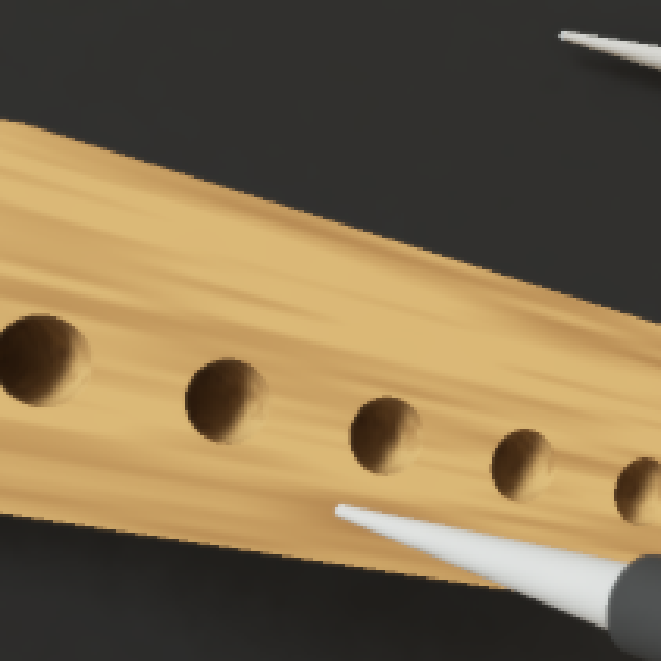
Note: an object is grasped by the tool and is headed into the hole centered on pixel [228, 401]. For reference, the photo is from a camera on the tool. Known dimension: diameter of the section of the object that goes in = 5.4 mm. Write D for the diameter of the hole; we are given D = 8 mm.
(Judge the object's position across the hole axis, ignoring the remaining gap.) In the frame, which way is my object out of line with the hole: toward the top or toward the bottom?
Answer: bottom

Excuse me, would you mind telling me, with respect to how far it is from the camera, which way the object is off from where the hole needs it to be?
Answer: Too near the camera

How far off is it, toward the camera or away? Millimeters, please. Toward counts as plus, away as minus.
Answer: +2 mm

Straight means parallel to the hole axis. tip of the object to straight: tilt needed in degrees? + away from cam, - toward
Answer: +9.9°

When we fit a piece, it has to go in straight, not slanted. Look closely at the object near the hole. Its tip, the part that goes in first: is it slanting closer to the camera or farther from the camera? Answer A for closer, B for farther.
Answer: A
